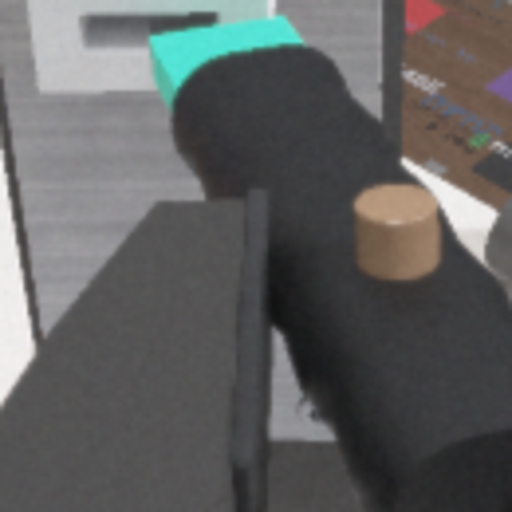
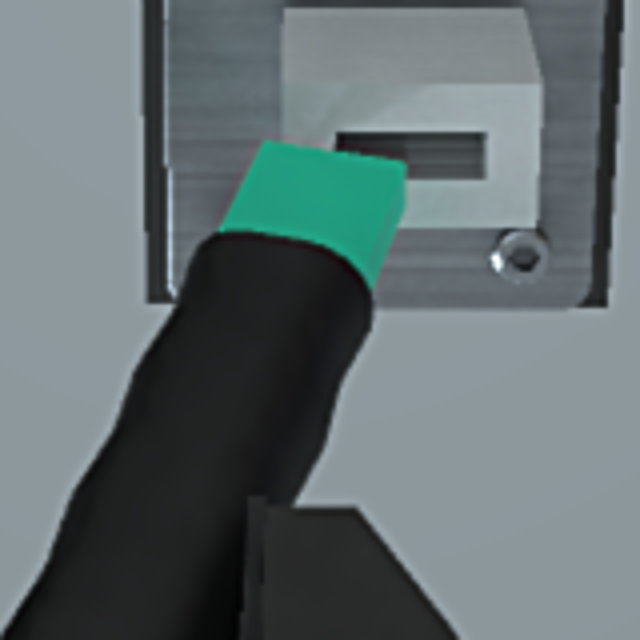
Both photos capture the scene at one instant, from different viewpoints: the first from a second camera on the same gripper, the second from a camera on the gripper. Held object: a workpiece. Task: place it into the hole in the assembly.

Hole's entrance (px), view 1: [149, 33]
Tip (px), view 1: [216, 45]
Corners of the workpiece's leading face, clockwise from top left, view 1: [150, 36], [278, 16], [281, 54], [154, 75]
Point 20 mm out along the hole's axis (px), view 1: [126, 201]
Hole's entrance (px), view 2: [410, 156]
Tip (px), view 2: [336, 169]
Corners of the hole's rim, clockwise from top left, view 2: [335, 131], [487, 132], [485, 180], [334, 179]
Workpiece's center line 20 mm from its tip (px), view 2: [248, 364]
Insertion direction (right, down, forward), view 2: [0.01, -0.32, 0.95]
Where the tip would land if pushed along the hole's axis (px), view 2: [335, 157]
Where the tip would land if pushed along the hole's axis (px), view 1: [218, 30]
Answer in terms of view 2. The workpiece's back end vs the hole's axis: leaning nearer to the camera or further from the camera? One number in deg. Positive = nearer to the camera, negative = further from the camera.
-12.6
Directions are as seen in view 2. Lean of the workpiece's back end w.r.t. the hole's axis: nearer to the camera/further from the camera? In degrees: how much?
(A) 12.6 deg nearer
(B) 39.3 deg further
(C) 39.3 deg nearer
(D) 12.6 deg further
D
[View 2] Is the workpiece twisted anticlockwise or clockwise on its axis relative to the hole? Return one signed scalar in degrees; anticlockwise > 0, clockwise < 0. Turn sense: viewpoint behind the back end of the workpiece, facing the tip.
0.8
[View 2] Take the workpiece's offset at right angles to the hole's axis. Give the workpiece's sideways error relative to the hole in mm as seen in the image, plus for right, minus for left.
-5.3 mm
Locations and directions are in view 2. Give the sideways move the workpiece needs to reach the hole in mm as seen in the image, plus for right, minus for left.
+5.3 mm
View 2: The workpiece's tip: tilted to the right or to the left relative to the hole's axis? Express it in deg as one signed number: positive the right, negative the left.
17.7
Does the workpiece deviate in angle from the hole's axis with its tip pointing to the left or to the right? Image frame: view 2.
Right
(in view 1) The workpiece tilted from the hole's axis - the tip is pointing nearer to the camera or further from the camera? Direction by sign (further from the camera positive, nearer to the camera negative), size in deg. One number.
16.2
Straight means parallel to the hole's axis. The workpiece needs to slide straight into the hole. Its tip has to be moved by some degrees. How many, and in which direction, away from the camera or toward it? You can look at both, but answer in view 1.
16.2 degrees, toward the camera.
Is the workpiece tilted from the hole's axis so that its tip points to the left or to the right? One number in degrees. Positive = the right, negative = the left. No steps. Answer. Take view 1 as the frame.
-14.4
